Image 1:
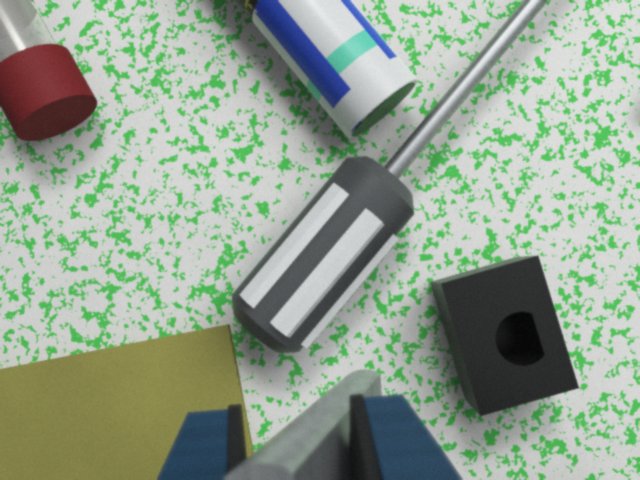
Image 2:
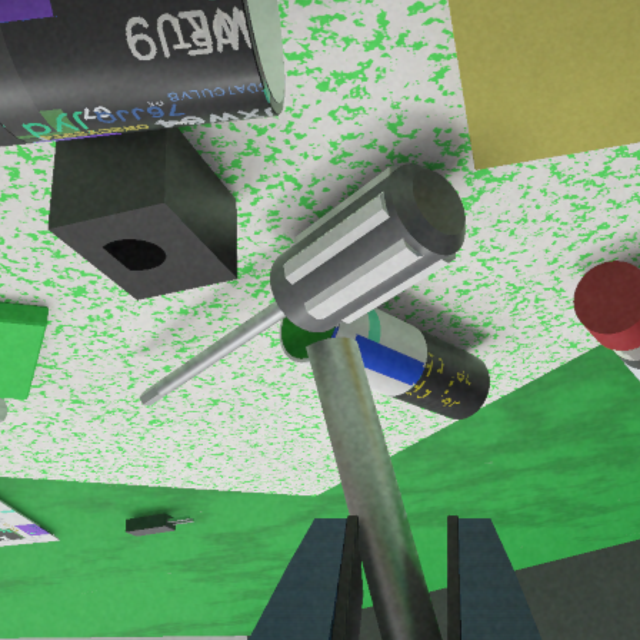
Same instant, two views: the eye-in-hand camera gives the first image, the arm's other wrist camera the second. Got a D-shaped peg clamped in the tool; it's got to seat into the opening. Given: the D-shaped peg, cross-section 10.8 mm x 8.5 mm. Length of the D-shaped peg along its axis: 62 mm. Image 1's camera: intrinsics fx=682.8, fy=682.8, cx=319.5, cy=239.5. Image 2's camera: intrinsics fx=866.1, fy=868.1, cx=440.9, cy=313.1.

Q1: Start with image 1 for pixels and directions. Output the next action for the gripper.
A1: Tilt the D-shaped peg's rear end 10° right, pivoting on its leading end. Turn it 12° counterclockwise, as seen from its rear end. Shift the D-shaped peg 35 mm right and 8 mm up in the image. Then push it straight in.
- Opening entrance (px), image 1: (522, 338)
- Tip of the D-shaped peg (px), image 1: (365, 399)
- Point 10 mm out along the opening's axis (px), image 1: (535, 343)
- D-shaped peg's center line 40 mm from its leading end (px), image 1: (316, 458)
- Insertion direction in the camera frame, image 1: [0.03, 0.04, 1.00]
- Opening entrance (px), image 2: (133, 255)
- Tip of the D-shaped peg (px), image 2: (327, 352)
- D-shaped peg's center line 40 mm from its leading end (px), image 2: (390, 585)
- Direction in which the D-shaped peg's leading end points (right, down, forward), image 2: [-0.29, -0.87, 0.40]
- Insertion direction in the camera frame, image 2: [-0.11, -0.90, 0.43]
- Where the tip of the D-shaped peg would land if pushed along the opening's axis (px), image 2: (318, 220)
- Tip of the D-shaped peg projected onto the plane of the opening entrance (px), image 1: (361, 376)
